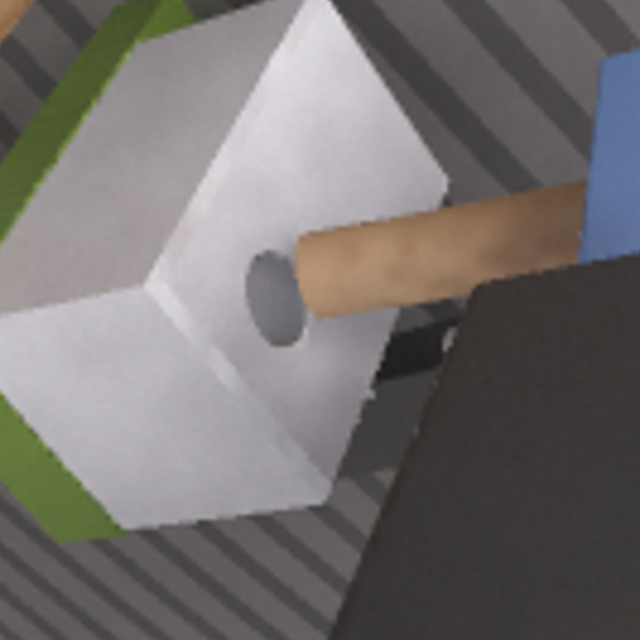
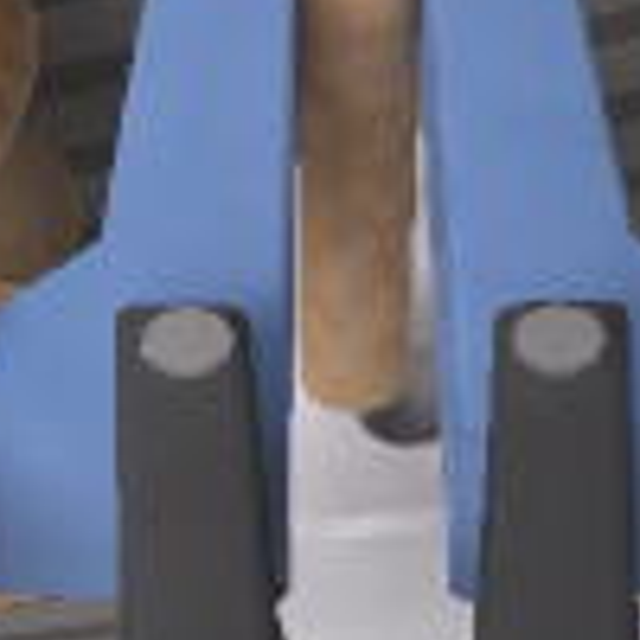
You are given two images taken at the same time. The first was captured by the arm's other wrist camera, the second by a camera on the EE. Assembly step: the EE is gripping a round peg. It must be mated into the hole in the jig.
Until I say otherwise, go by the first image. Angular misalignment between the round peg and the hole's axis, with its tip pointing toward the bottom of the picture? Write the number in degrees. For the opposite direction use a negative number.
-4

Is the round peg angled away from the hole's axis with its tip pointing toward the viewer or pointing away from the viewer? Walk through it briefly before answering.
Tip at (313, 275)
20 mm back along its center line: (509, 240)
If it were straight, that would be at (489, 232)
The difference has a component of 22.4 px away from the viewer
At about 5.18 px/mm, that's 22.4 / 5.18 = 4.3 mm
Its tail end leans asin(4.3 / 20) = 12° that way, so its tip points toward the viewer
So: toward

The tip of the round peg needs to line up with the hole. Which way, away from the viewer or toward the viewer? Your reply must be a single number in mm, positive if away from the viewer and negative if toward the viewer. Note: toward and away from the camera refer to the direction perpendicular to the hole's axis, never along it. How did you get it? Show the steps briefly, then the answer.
The first image: tip at (313, 275), hole at (278, 299)
The second image: tip at (354, 373), hole at (415, 394)
Let g be the gap along the axis, d the offset away from the first image's camera, and s the offset downward in the first image
s ≈ -1.5 mm
In the first image it looks 3.9 mm out along the axis: 0.81 g + 0.59 d = 3.9
In the second image it looks -4.1 mm across the axis (right is positive): 0.73 d + 0.69 s = -4.1
Solving: g = 7.9 mm, d = -4.2 mm
So: 4.2
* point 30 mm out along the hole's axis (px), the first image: (533, 237)
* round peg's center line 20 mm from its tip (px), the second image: (356, 196)
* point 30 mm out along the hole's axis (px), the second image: (353, 177)
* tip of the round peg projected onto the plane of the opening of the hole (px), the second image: (370, 425)
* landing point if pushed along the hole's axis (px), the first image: (250, 290)
